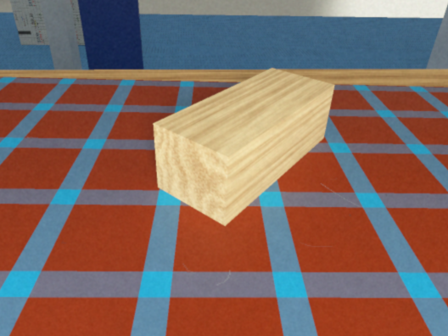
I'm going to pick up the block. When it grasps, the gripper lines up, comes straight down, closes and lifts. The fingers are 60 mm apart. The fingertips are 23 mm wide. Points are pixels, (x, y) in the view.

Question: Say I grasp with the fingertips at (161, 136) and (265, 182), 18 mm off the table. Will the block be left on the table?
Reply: No.
